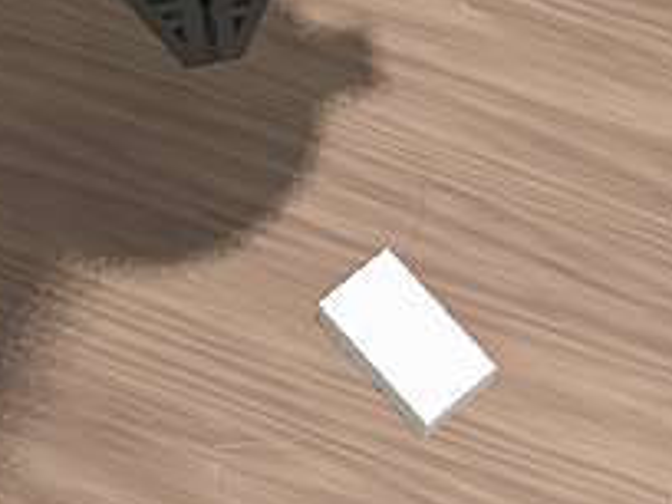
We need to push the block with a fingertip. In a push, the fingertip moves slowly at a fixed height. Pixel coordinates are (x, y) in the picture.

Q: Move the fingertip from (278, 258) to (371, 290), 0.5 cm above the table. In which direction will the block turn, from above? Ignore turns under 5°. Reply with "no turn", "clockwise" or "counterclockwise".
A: clockwise
